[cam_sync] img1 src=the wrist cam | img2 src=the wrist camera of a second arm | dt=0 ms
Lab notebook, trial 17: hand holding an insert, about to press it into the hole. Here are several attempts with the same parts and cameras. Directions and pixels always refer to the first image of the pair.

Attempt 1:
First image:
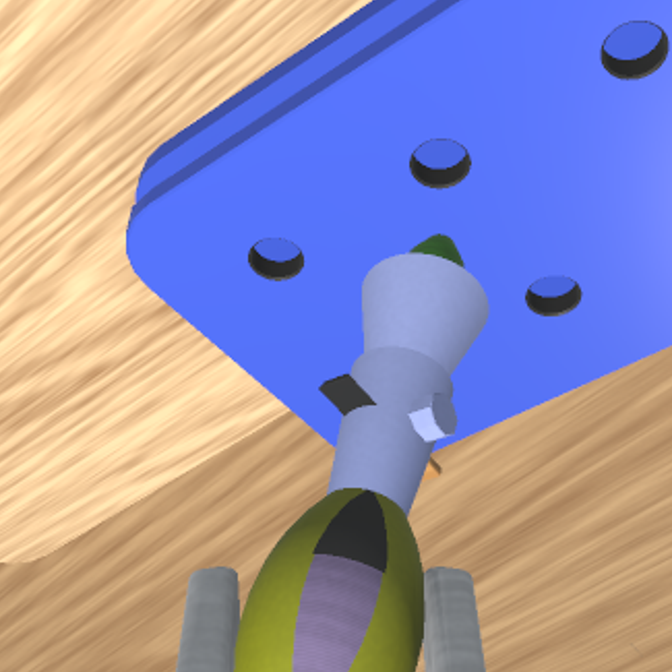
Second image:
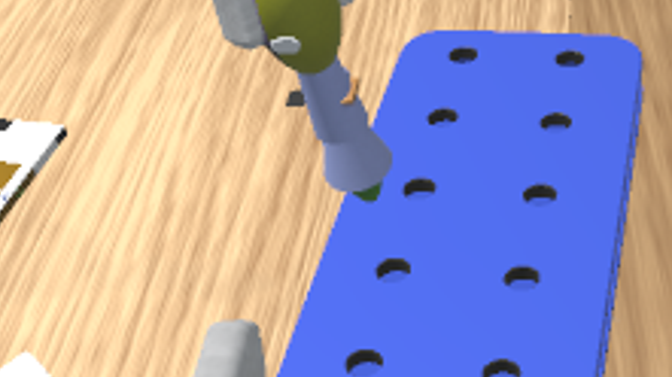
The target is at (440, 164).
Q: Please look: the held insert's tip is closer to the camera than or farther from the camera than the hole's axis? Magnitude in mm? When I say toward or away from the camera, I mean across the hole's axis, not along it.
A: 3.1 mm closer
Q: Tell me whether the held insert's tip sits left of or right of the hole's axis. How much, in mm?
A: 0.0 mm
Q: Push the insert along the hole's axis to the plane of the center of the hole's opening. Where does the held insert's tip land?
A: (439, 143)
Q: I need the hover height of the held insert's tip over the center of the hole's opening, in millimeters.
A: 18.9

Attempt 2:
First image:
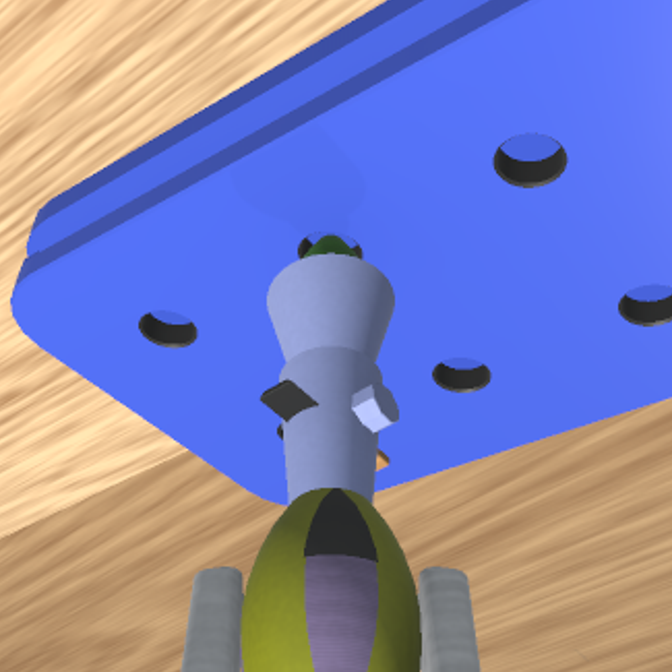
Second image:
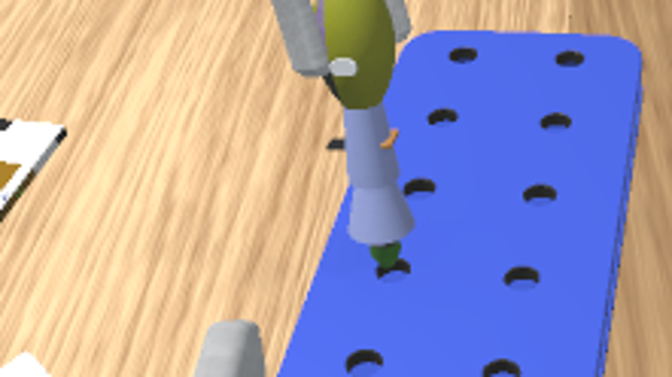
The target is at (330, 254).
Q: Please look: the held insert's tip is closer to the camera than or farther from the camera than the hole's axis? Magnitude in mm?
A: 1.9 mm closer
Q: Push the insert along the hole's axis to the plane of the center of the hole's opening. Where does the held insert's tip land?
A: (331, 243)
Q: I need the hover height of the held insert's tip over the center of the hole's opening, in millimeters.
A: 0.4

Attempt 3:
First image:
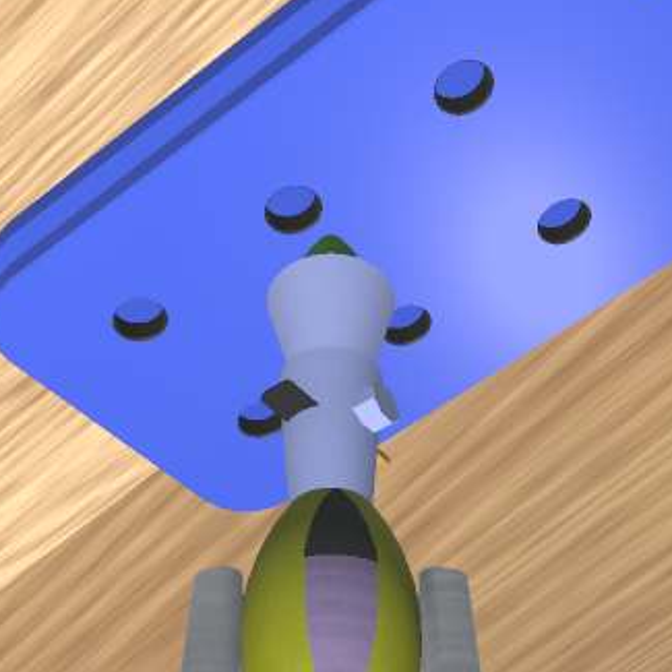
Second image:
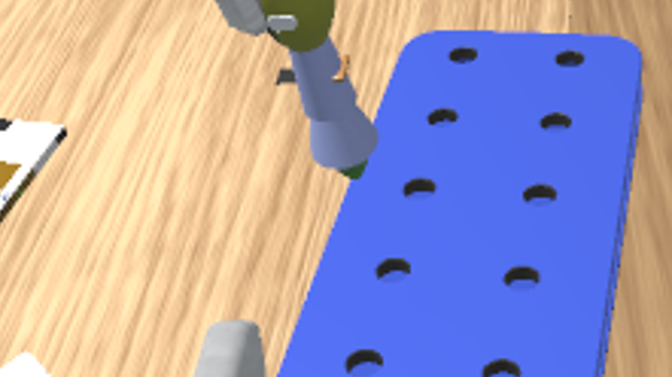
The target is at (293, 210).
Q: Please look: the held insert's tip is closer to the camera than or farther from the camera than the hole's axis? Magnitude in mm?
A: 9.0 mm closer
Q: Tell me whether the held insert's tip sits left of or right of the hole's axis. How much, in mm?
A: 3.3 mm right
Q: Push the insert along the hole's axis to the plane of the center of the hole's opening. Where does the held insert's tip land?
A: (302, 147)
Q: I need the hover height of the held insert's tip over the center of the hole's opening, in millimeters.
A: 20.5

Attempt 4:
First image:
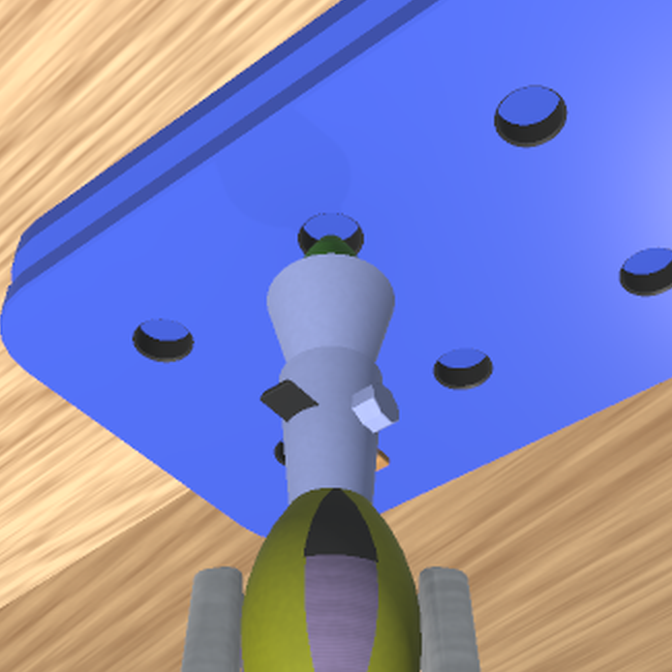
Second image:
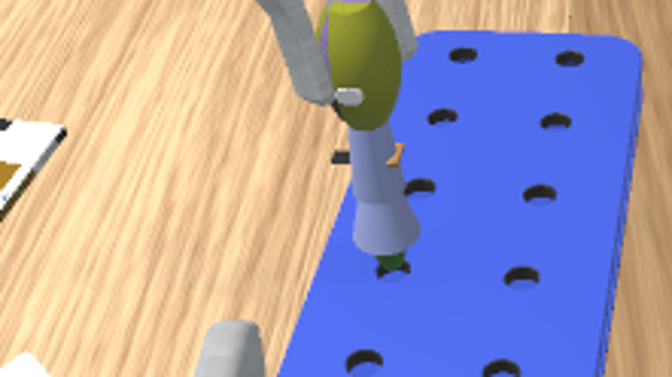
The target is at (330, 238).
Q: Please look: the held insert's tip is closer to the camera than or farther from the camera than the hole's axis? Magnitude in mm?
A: 0.0 mm
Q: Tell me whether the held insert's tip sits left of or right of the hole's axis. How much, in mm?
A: 0.0 mm
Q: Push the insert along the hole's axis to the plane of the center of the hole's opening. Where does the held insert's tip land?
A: (330, 238)
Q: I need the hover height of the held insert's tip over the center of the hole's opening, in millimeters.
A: 1.2

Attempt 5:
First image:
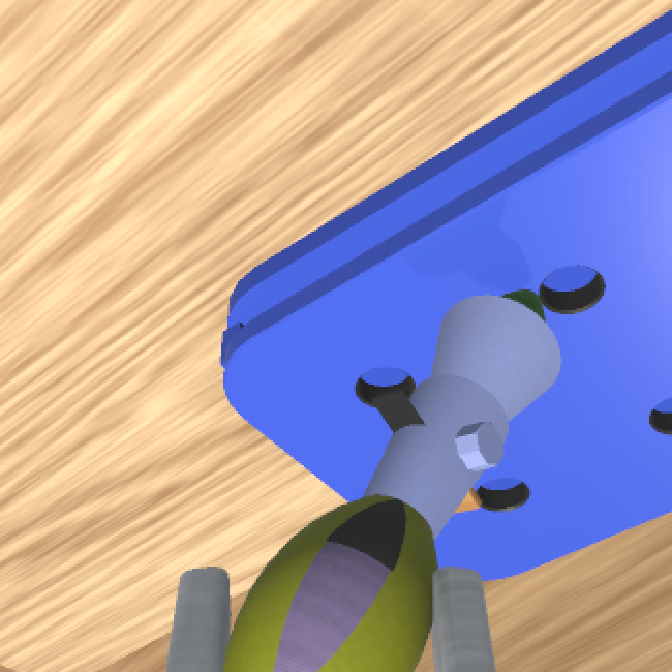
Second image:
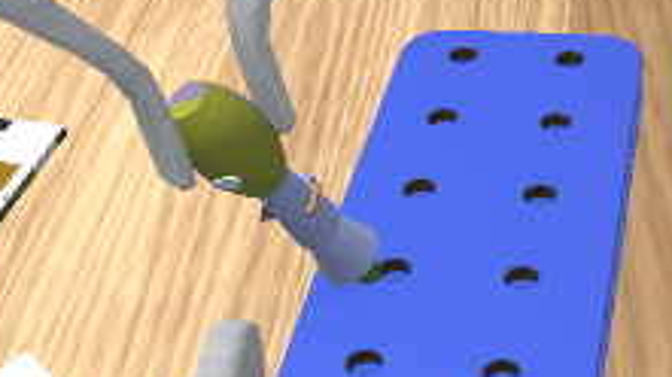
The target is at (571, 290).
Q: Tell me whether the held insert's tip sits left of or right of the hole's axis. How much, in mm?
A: 5.1 mm left
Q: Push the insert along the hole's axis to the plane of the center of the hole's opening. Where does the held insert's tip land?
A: (526, 291)
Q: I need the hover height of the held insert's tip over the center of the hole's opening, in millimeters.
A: 1.7

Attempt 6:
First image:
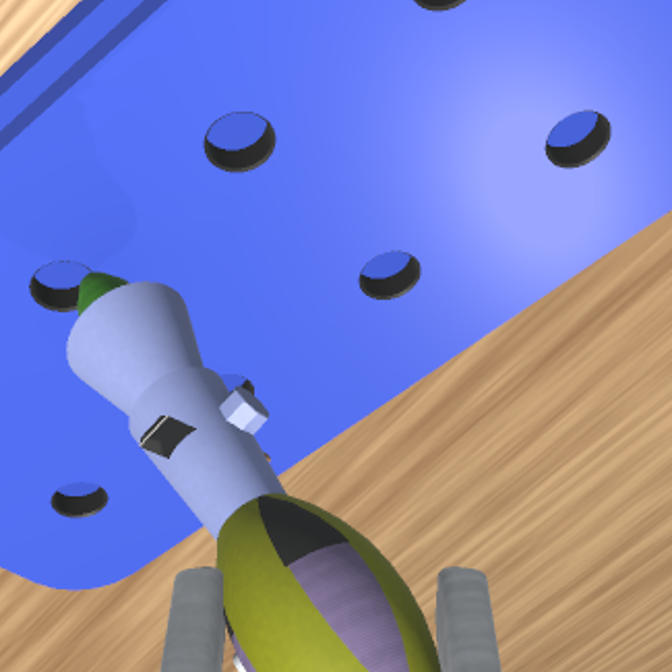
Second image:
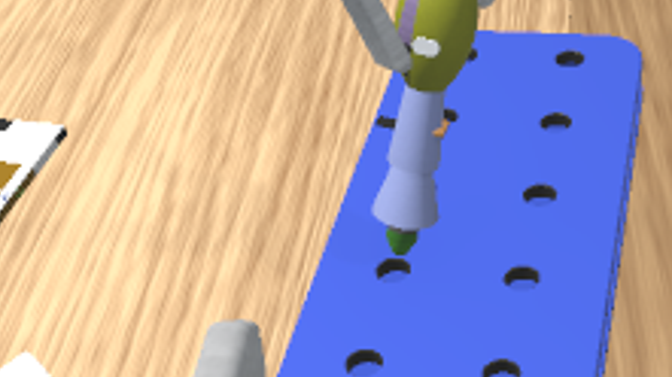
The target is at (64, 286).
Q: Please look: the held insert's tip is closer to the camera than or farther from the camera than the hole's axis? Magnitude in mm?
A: 1.9 mm closer
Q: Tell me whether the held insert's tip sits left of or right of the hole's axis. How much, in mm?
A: 3.3 mm right
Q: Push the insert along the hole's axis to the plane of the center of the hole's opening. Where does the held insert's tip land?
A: (92, 271)
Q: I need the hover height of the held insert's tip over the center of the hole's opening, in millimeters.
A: 1.9
